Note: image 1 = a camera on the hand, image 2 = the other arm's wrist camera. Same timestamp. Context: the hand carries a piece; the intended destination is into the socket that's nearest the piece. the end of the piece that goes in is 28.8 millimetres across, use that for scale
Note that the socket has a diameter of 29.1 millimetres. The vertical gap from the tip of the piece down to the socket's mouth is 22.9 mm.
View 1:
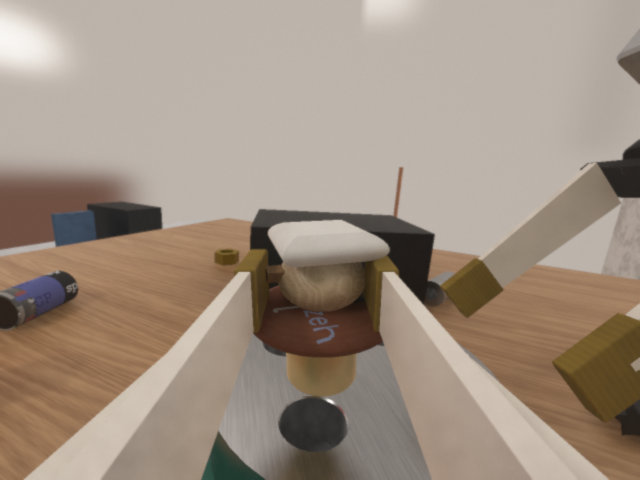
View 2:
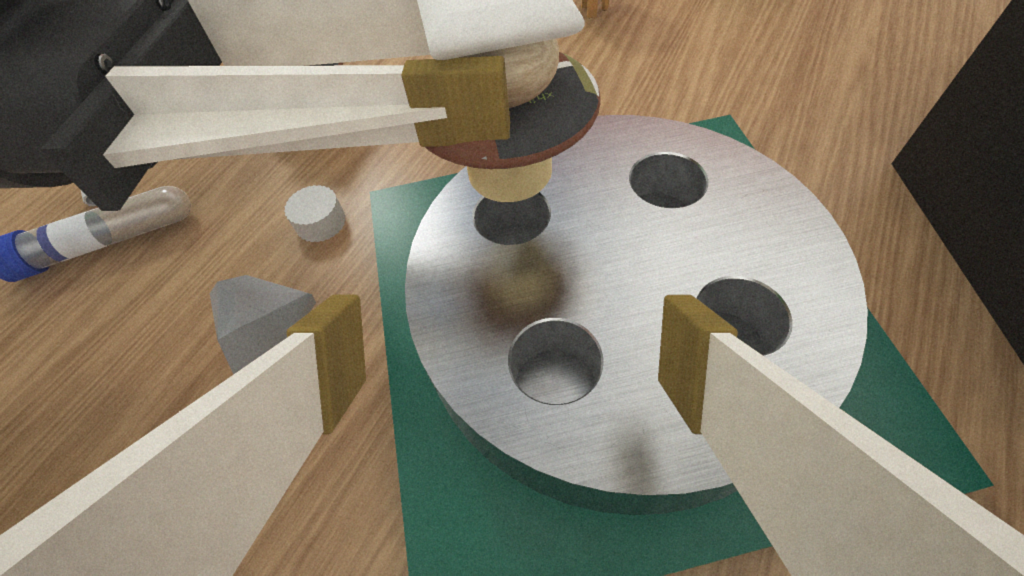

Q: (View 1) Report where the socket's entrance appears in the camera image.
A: (313, 420)

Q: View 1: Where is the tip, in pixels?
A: (321, 373)

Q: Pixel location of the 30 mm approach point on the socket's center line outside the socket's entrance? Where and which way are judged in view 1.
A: (317, 359)

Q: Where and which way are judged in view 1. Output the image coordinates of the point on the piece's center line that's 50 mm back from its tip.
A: (321, 258)

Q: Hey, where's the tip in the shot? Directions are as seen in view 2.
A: (510, 174)

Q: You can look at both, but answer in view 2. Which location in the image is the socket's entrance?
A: (511, 213)

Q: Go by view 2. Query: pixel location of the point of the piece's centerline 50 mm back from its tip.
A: (496, 30)

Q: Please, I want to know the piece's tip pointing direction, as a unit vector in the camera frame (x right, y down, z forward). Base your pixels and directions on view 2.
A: [0.07, 0.59, 0.80]

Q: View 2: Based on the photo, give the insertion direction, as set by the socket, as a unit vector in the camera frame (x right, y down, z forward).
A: [0.07, 0.54, 0.84]

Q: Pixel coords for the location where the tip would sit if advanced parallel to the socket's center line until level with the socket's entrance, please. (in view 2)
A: (514, 217)

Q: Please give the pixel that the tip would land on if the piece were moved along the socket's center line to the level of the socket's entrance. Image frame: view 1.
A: (317, 418)

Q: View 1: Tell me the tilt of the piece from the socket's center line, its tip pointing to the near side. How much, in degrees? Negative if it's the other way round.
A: -1

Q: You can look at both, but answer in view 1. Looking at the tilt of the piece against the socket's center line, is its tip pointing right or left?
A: right

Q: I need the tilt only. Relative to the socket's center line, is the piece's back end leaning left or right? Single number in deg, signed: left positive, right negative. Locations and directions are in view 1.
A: 4

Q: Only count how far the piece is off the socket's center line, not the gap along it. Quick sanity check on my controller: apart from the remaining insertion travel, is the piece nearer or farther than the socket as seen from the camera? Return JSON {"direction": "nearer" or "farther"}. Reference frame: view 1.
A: {"direction": "farther"}

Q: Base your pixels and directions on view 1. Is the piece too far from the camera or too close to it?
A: Too far from the camera, by 1.5 mm.

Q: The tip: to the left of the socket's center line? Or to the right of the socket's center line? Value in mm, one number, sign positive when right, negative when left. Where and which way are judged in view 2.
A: 1.1

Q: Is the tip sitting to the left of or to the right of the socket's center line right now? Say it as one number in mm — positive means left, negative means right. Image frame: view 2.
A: -1.1
